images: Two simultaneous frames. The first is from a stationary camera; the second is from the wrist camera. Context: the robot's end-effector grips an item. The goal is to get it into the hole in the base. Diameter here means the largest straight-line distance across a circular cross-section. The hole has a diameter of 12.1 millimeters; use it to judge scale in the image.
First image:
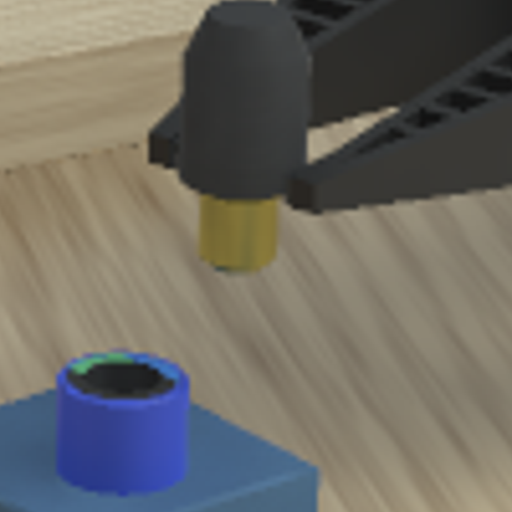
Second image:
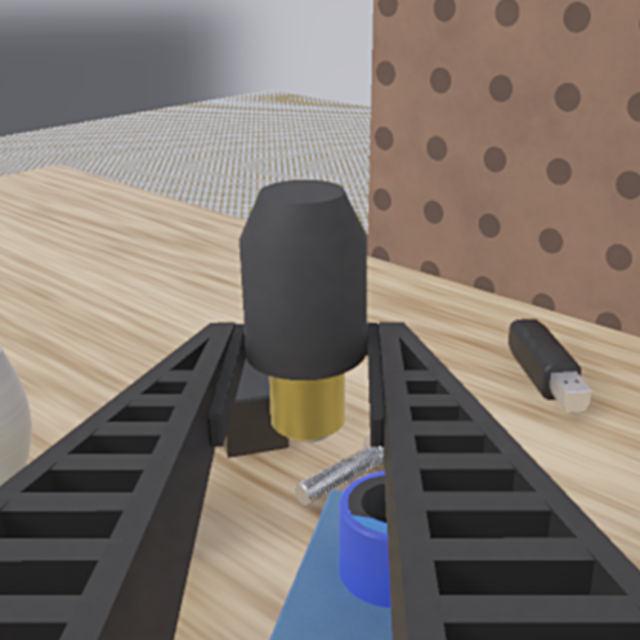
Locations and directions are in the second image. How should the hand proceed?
Move the item 14.8 mm right and 7.7 mm away from the camera. Then push it straight in.
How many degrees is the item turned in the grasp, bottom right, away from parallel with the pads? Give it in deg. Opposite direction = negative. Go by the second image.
0
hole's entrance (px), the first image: [122, 377]
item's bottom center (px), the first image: [236, 263]
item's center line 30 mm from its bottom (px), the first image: [246, 74]
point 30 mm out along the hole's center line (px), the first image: [127, 192]
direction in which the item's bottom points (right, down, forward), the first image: [0.00, 0.92, 0.39]
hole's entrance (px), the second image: [394, 502]
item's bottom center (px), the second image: [308, 428]
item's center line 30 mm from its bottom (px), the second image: [303, 253]
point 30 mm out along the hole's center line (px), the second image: [401, 354]
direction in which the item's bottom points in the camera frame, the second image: [0.00, 0.92, 0.40]
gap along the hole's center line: 20.3 mm
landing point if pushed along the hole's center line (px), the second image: [309, 529]
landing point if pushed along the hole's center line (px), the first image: [232, 388]
